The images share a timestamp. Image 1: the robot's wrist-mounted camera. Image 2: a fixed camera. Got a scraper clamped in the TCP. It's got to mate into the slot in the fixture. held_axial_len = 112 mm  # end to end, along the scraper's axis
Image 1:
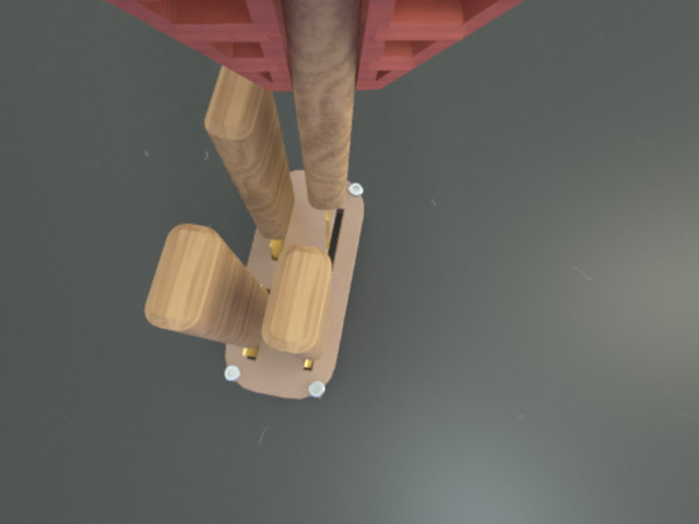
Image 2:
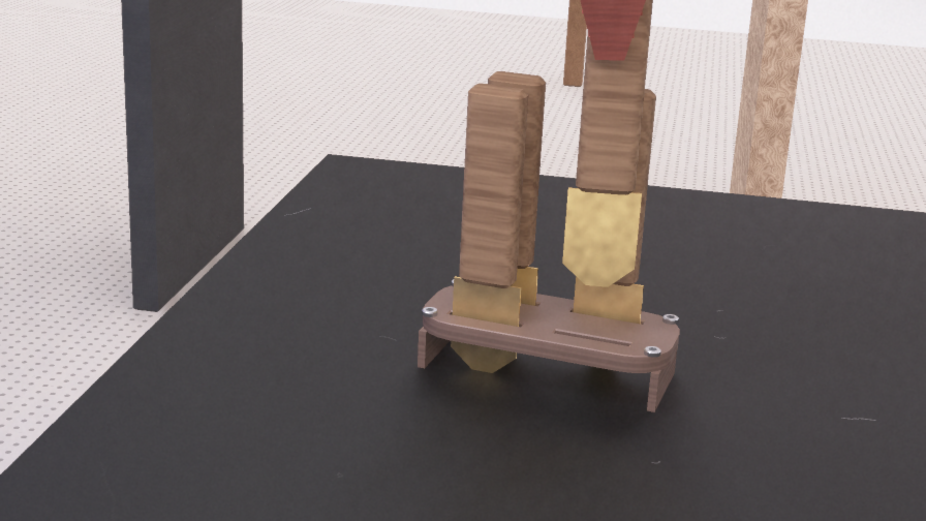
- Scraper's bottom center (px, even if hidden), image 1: [327, 222]
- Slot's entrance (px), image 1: [334, 238]
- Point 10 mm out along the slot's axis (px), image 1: [334, 230]
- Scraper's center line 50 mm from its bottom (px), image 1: [325, 156]
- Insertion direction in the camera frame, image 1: [-0.04, 0.26, 0.97]
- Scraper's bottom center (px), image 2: [596, 285]
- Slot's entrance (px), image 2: [592, 337]
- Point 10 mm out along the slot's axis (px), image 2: [594, 312]
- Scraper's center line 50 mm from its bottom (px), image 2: [608, 155]
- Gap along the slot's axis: 19.5 mm
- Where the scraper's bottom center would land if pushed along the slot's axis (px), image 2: [592, 334]
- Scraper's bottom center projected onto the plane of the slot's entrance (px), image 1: [327, 238]
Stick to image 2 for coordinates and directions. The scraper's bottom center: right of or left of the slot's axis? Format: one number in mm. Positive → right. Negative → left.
+0.1
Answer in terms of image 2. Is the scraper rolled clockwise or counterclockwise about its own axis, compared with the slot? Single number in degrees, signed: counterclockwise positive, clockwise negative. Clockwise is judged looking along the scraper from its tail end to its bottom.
+13.1
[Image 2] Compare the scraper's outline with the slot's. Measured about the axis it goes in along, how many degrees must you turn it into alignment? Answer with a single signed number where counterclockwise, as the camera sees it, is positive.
-13.1 degrees
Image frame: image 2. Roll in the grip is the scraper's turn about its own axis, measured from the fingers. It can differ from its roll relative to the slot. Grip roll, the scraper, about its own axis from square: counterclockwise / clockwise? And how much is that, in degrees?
0.0 deg
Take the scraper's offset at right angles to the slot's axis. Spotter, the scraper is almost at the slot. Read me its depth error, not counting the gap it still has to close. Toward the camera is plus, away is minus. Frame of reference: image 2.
-2.9 mm
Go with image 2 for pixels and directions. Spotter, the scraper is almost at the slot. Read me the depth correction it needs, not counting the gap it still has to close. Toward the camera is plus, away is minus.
+2.9 mm
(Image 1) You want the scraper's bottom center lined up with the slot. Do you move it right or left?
Right
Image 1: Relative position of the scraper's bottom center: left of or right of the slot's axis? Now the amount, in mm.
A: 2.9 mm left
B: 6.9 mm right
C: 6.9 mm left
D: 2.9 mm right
A
